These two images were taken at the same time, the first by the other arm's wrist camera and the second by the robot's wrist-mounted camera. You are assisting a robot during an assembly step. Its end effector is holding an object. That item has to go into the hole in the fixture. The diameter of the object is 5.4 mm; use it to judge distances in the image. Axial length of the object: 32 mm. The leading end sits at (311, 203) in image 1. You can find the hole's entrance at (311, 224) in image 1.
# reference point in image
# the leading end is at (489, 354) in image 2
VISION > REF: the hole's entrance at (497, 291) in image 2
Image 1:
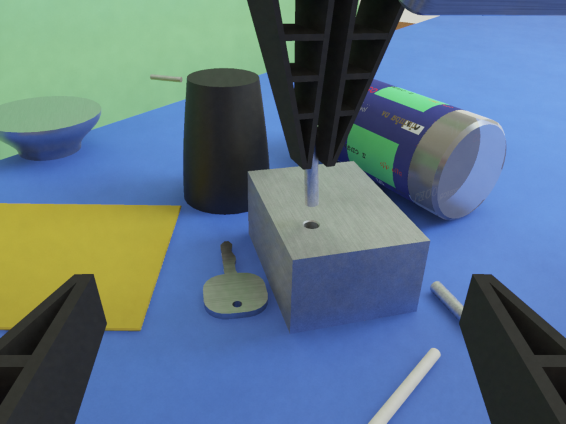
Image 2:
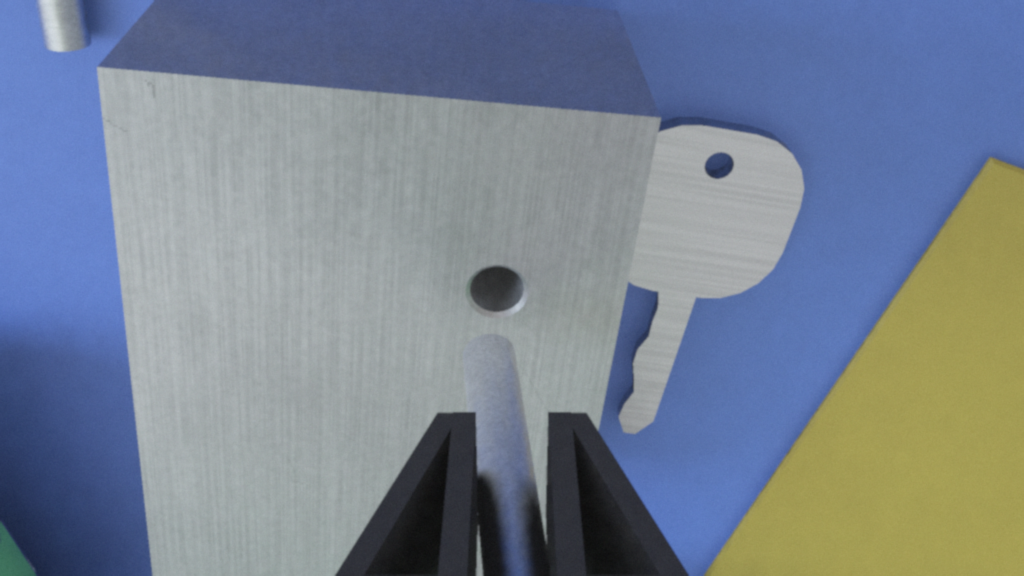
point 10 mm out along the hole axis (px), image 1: (312, 202)
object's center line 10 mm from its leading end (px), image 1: (311, 180)
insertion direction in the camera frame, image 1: [-0.02, 0.87, 0.49]
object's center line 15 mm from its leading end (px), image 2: (501, 454)
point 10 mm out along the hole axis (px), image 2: (499, 345)
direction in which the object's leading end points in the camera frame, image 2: [-0.10, -0.56, 0.83]
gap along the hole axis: 8 mm
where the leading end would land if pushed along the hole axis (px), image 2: (487, 313)
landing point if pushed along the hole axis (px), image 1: (310, 220)
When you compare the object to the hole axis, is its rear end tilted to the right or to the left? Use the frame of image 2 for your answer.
right
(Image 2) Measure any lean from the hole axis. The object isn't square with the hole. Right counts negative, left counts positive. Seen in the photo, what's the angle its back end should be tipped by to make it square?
3°
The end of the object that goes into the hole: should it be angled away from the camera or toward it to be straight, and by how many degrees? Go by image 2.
Away from the camera, 2°
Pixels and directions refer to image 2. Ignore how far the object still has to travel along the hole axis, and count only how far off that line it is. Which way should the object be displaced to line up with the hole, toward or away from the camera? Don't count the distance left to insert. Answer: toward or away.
toward
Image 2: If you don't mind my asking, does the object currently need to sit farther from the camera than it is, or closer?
closer
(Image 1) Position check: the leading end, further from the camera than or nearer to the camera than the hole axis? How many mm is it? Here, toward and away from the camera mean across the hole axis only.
further, 3 mm
